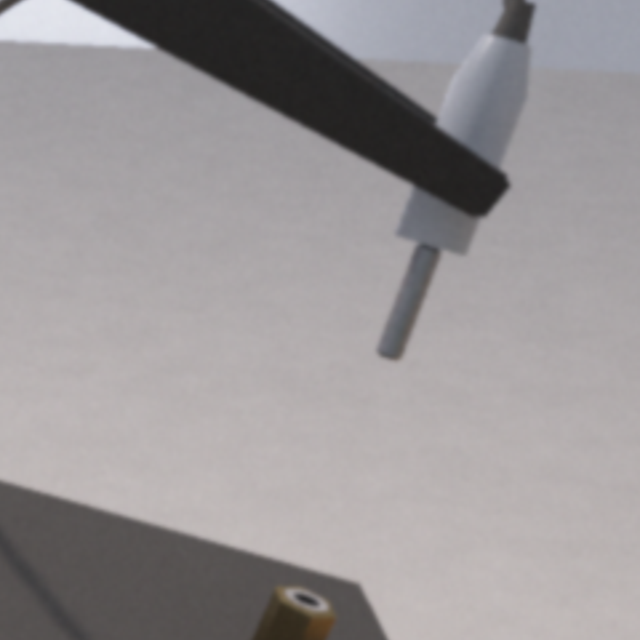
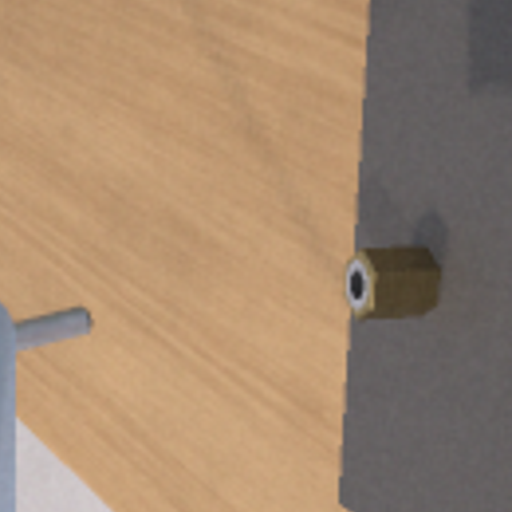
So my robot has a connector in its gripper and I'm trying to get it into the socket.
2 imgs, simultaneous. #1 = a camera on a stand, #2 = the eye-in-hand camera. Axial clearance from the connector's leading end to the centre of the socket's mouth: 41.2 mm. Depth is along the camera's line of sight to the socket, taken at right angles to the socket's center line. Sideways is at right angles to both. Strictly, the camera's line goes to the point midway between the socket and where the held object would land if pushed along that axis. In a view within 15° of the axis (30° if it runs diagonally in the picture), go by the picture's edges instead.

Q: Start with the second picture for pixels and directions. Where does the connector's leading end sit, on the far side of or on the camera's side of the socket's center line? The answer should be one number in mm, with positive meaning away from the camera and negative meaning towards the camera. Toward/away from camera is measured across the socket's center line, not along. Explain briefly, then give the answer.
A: The second picture: tip at (89, 318), socket at (357, 284)
The first picture: tip at (387, 358), socket at (306, 600)
Let g be the gap along the axis, d the offset away from the second picture's camera, and s the offset downward in the second picture
s ≈ 2.9 mm
In the second picture it looks 35.6 mm out along the axis: 0.9 g + 0.45 d = 35.6
In the first picture it looks -4.0 mm across the axis (right is positive): 0.85 d - 0.53 s = -4.0
Solving: g = 41.0 mm, d = -2.9 mm
=> -2.9
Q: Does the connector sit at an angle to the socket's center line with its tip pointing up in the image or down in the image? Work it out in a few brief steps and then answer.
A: Tip at (89, 318)
10 mm back along its center line: (18, 336)
If it were straight, that would be at (17, 321)
The difference has a component of 14.5 px down in the image
At about 7.47 px/mm, that's 14.5 / 7.47 = 1.9 mm
Its rear end leans asin(1.9 / 10) = 11° that way, so its tip points up in the image
=> Up
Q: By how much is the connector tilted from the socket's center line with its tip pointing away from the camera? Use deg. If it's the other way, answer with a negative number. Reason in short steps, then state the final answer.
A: If it were straight, the connector would be seen about 74° from end-on
It's seen about 77° from end-on
Its rear end leans 77 - 74 = 3° away from the camera, so its tip points towards the camera
=> -3
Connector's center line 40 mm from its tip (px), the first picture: (483, 105)
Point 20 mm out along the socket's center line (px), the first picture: (356, 490)
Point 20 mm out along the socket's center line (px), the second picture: (226, 290)
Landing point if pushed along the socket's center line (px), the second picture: (367, 304)
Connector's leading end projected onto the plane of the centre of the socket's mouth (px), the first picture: (283, 588)
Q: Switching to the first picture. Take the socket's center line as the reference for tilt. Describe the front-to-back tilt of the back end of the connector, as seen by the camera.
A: Leaning away from the camera
